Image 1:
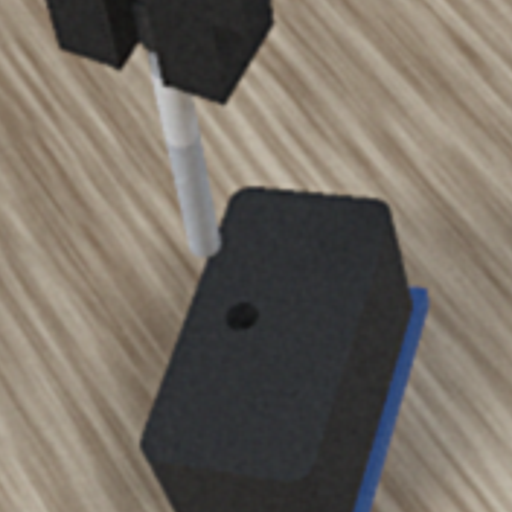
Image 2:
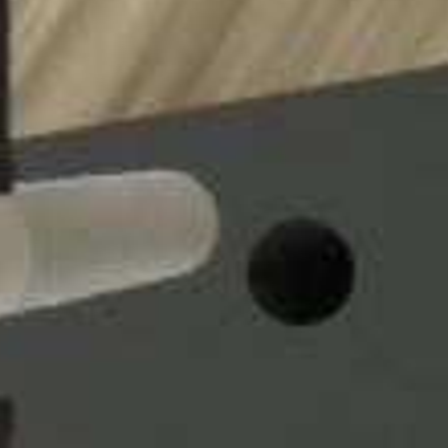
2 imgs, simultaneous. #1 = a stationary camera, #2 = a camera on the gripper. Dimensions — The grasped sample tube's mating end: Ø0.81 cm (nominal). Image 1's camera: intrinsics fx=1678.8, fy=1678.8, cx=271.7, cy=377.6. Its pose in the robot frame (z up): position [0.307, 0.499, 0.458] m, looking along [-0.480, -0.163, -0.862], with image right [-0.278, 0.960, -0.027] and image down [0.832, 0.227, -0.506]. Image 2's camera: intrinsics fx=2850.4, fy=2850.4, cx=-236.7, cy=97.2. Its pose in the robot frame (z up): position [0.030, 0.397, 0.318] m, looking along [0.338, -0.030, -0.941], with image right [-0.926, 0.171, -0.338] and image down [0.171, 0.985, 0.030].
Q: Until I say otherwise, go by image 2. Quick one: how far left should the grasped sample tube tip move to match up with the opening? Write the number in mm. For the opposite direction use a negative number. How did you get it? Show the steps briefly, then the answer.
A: Tip at (169, 223), opening at (300, 272)
Gap along the axis ≈ 36.4 mm
Pushed straight in, it lands at (265, 269)
Its miss has a component of 35.2 px left
Scale that way ≈ 11.33 px/mm
Offset = 35.2 / 11.33 = 3.1 mm
Final answer: -3.1
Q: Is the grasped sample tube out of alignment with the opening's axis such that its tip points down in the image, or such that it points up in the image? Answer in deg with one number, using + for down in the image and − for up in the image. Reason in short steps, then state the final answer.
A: Tip at (169, 223)
30 mm back along its center line: (54, 241)
If it were straight, that would be at (64, 172)
The difference has a component of 67.8 px down in the image
At about 14.86 px/mm, that's 67.8 / 14.86 = 4.6 mm
Its rear end leans asin(4.6 / 30) = 9° that way, so its tip points up in the image
Final answer: -9
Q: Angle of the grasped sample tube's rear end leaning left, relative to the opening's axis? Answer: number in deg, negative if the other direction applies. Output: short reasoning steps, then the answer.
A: Tip at (169, 223)
30 mm back along its center line: (54, 241)
If it were straight, that would be at (64, 172)
The difference has a component of 12.5 px left
At about 14.51 px/mm, that's 12.5 / 14.51 = 0.9 mm
Its rear end leans asin(0.9 / 30) = 2° that way, so its tip points right
Final answer: 2
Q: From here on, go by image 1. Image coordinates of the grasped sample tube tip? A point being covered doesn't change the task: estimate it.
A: (205, 245)
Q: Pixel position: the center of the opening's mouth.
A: (241, 316)
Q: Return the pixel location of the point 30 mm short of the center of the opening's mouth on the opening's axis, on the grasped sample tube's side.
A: (216, 251)
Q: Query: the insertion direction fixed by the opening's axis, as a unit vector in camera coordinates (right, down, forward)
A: [0.20, 0.54, 0.82]
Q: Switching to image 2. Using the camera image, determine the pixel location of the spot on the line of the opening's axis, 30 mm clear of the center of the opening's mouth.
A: (227, 234)
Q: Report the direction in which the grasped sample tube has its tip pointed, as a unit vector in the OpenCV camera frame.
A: [0.39, 0.00, 0.92]
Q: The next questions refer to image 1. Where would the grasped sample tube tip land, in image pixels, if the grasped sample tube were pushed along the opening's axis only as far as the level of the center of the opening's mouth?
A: (236, 325)
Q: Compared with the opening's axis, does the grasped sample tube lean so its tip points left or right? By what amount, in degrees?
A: 6° left
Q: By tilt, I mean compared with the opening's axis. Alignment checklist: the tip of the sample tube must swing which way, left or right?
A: right
